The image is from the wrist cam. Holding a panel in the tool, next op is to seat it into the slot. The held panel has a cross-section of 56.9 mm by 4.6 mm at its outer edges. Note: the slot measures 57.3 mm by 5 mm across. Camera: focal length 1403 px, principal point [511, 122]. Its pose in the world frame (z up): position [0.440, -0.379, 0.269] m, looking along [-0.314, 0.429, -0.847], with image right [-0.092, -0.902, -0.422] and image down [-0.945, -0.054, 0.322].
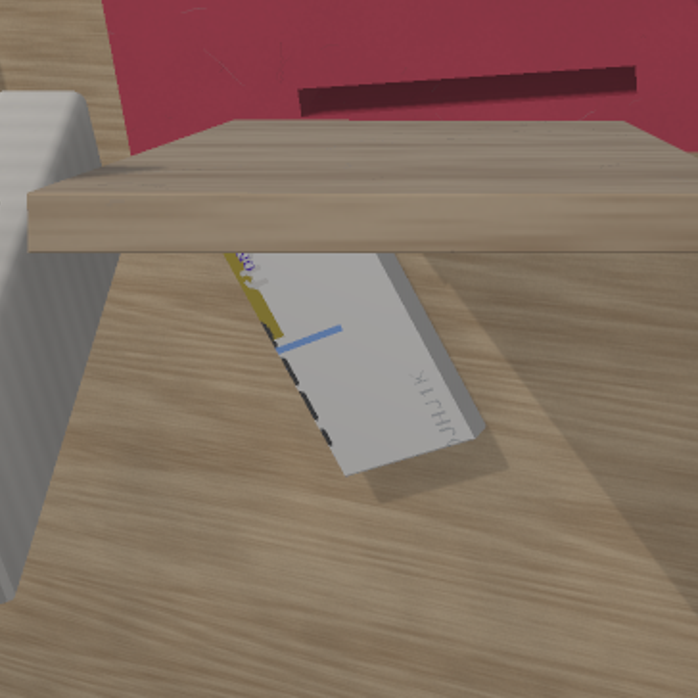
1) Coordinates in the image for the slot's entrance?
[466, 91]
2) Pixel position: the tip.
[429, 136]
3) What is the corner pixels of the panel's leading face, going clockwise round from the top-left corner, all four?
[234, 119], [623, 121], [623, 152], [234, 151]
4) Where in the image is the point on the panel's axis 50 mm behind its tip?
[419, 167]
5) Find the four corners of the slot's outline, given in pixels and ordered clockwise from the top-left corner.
[297, 89], [635, 65], [637, 94], [301, 116]
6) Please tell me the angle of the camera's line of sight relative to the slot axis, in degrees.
18°
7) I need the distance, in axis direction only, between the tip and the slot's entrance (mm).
32 mm
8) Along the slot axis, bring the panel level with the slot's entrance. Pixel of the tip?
[453, 73]
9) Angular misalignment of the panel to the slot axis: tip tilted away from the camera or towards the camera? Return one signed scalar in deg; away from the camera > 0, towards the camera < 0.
16
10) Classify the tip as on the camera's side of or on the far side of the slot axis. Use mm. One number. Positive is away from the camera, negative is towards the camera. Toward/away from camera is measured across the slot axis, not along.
-2
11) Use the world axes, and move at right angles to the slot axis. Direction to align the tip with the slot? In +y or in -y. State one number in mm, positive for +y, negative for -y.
-2
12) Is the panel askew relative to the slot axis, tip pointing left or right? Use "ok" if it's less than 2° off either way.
ok
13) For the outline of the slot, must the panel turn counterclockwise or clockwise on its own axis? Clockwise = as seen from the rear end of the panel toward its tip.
counterclockwise
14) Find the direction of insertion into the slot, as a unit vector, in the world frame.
[0.00, 0.36, -0.93]
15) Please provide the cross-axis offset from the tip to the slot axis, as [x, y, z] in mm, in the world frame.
[-3.3, -1.7, -0.7]
